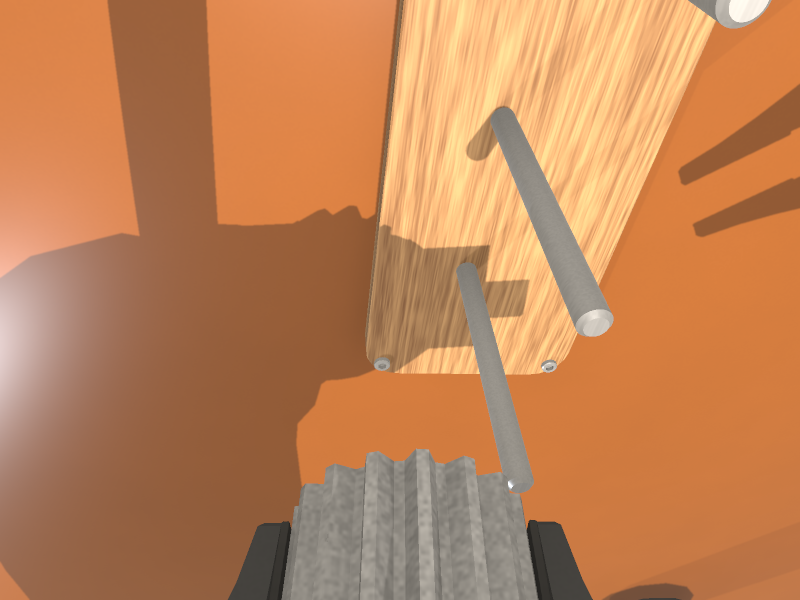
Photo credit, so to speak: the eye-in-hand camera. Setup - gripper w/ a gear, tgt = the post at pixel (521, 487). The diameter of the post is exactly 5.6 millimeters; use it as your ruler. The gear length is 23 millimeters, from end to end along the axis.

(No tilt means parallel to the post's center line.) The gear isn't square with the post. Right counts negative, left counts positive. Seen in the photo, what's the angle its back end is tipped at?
4.2°
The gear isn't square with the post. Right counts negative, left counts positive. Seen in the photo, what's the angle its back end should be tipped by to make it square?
-4.2°
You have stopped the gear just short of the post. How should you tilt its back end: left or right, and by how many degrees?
Right, 4.2°
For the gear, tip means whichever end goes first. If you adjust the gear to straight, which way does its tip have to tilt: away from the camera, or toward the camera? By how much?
Toward the camera, 2.0 degrees
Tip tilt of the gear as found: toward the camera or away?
As found, the tip is tilted 2.0° away from the camera.
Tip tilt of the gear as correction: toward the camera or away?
As correction, the tip should be tilted 2.0° toward the camera.
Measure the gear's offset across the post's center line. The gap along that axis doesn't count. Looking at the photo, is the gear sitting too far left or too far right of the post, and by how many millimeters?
Too far left, 21.0 mm
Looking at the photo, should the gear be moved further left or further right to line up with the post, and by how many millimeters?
Further right, 21.0 mm
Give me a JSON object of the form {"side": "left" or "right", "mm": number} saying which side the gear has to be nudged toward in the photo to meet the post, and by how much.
{"side": "right", "mm": 21.0}
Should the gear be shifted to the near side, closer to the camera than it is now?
No
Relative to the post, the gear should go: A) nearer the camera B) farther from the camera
B
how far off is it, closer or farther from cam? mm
closer, 13.4 mm
